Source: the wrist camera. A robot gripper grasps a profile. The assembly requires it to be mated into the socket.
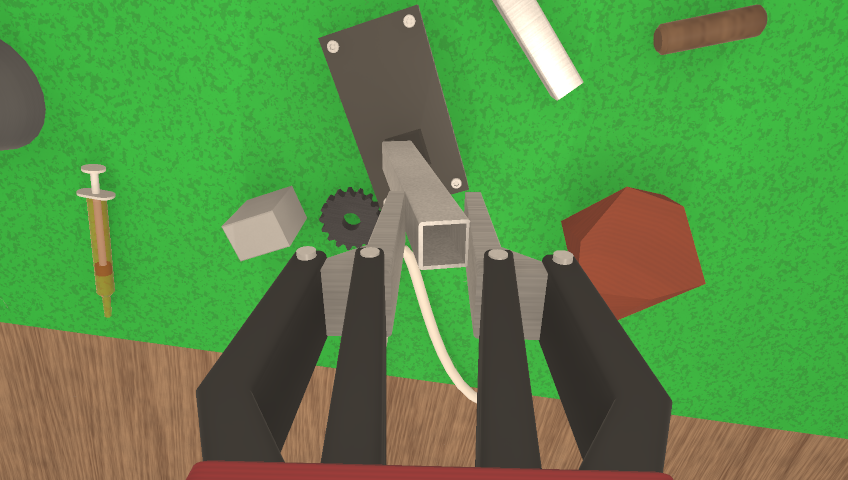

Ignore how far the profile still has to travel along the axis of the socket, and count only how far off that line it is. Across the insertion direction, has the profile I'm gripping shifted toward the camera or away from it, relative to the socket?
It has shifted away from the camera.

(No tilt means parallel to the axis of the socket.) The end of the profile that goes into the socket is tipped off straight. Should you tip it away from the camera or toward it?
toward

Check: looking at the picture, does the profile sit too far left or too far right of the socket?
Too far left

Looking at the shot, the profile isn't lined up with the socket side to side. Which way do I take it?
Right

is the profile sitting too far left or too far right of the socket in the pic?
too far left

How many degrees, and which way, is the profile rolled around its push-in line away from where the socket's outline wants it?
17° clockwise.

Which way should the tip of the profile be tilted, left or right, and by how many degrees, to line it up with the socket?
Right, 10 degrees

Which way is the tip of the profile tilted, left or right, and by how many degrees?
Left, 10 degrees
